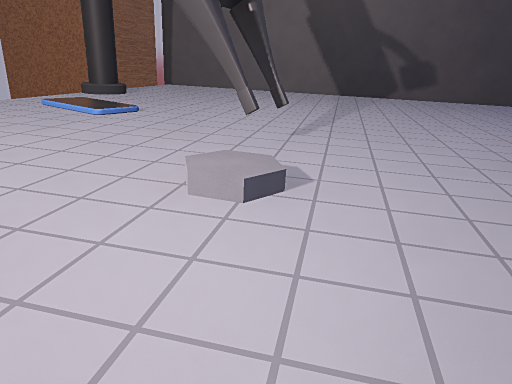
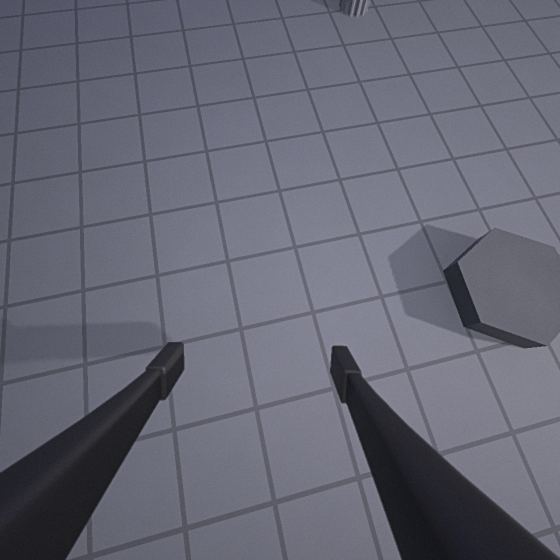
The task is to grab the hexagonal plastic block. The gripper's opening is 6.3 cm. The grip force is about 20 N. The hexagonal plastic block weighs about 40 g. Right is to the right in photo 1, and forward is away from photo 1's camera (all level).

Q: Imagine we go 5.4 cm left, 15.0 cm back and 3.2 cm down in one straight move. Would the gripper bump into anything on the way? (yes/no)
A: yes
